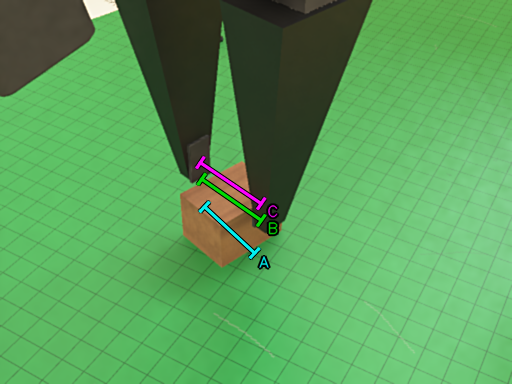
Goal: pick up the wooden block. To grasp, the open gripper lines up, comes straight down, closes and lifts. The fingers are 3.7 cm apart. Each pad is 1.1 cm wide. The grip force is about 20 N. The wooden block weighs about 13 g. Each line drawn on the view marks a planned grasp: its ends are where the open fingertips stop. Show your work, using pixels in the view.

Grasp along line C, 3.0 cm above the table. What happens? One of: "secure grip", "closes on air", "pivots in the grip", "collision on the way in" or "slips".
Open fingertips: [200, 162] and [261, 203]
Way in: clear.
Between the pads: nothing. They close 0.7 cm short of it.
Answer: closes on air
